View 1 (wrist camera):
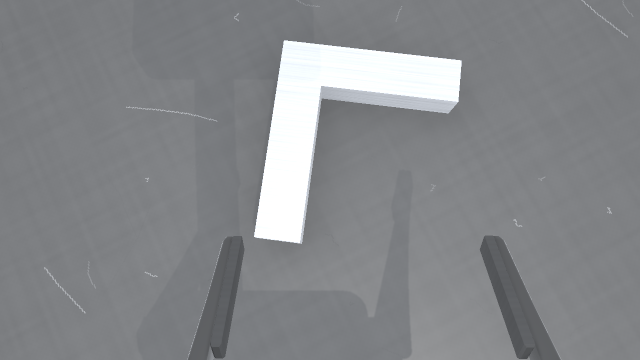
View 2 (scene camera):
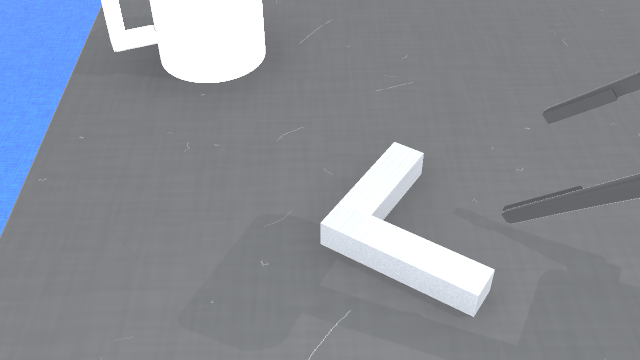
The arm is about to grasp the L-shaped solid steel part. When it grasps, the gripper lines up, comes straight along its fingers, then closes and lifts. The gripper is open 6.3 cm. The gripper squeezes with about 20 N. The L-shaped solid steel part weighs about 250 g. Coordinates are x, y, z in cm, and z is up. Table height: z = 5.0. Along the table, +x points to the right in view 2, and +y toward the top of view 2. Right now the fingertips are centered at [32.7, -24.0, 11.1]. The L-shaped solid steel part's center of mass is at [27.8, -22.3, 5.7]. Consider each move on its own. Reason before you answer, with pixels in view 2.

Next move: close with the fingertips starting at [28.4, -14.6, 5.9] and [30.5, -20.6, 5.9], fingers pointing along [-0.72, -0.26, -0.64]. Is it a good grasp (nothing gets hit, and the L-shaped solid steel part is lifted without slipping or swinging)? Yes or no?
Open fingertips: [393, 124] and [447, 197]
Their height above the table: 0.9 cm
Way in: clear.
The fingers overlap it by 0.4 cm from their tips.
They only catch its edge, so the first finger pushes it aside.
Answer: No

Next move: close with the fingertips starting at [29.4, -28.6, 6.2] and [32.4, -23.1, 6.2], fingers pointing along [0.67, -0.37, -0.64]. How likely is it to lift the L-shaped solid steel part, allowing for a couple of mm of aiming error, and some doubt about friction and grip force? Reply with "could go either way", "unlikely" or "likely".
Open fingertips: [446, 330] and [496, 230]
Their height above the table: 1.2 cm
Way in: clear.
The fingers overlap it by 0.7 cm from their tips.
Width at the pads: 1.7 cm
Once gripped, the pads press on it head-on.
Weight: about 250 g
Center of mass: [394, 226]
The pads can hold that.
Answer: likely

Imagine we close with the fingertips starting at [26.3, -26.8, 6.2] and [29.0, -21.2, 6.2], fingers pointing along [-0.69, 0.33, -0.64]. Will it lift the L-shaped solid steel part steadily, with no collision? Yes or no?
Open fingertips: [366, 295] and [418, 201]
Their height above the table: 1.2 cm
Way in: clear.
The fingers overlap it by 0.7 cm from their tips.
Width at the pads: 1.7 cm
Once gripped, the pads press on it about 10° from head-on.
Weight: about 250 g
Center of mass: [394, 226]
The pads can hold that.
Answer: Yes

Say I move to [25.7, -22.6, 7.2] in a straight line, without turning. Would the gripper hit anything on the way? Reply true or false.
Path of the gripper's tip: [527, 162] to [351, 208]
Height above the table: 6.1 cm to 2.2 cm
Nothing is in the way.
Answer: false

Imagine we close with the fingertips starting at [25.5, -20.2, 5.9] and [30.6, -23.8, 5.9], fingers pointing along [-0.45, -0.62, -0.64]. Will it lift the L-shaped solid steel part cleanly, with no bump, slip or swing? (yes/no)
Open fingertips: [344, 192] and [458, 246]
Their height above the table: 0.9 cm
Way in: clear.
The fingers overlap it by 1.1 cm from their tips.
Width at the pads: 1.7 cm
Once gripped, the pads press on it head-on.
Weight: about 250 g
Center of mass: [394, 226]
The pads can hold that.
Answer: yes
